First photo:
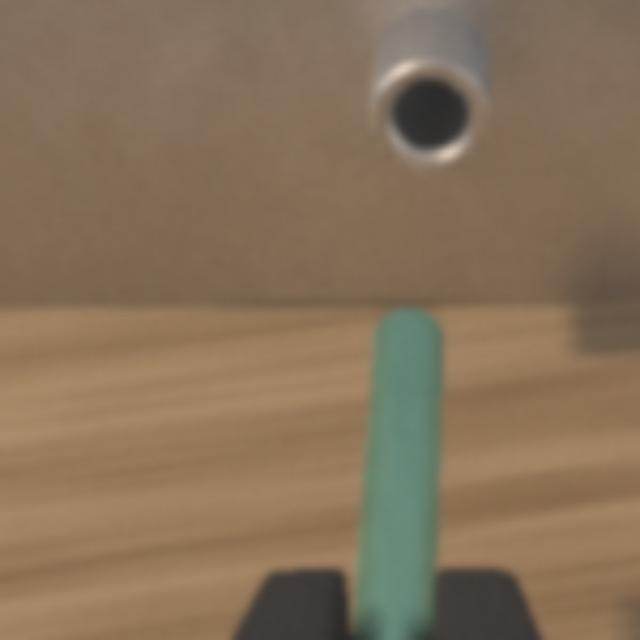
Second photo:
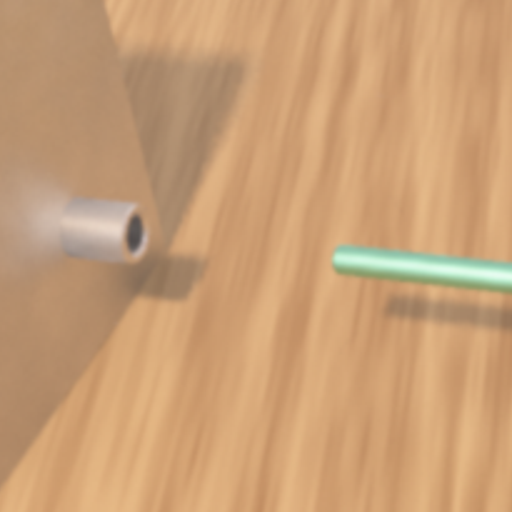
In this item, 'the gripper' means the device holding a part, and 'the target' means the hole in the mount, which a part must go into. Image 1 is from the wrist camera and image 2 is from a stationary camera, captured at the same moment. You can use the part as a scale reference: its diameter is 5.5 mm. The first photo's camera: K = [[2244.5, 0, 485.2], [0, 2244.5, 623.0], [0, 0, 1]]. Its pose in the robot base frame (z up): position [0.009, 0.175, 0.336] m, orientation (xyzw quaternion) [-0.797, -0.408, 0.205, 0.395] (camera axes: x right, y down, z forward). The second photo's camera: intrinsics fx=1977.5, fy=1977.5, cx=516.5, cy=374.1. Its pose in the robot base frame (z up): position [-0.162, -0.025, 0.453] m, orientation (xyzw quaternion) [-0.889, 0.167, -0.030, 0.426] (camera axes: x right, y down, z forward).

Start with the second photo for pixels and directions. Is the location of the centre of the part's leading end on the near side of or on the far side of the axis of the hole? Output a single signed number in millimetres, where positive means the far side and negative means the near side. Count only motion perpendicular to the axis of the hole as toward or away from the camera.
-0.7
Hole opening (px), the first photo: [430, 119]
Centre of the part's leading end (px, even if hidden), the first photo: [409, 335]
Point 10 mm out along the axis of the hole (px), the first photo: [428, 167]
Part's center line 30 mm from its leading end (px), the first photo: [397, 560]
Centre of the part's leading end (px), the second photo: [337, 259]
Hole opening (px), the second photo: [137, 234]
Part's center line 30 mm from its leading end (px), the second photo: [497, 276]
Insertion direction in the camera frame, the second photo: [-0.95, -0.12, 0.28]
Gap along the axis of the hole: 39.7 mm
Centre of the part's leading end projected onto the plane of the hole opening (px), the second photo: [135, 236]
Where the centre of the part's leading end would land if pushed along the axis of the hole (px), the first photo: [420, 119]
